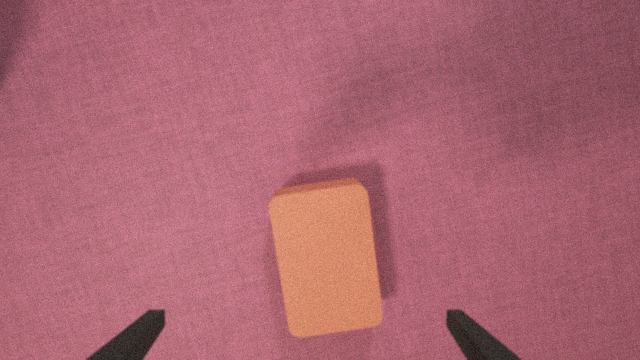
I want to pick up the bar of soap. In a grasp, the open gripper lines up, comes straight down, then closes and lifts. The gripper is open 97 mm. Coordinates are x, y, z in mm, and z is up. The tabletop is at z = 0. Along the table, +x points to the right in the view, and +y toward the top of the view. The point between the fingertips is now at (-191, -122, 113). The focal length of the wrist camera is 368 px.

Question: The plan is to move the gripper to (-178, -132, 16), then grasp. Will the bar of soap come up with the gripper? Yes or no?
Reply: Yes

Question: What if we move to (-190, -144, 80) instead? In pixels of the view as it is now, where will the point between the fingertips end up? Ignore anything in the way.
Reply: (309, 325)

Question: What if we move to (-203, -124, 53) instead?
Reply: (284, 258)

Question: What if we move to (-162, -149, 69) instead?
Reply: (369, 320)

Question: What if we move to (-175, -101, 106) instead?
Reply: (351, 251)

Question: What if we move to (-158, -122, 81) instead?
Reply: (384, 276)
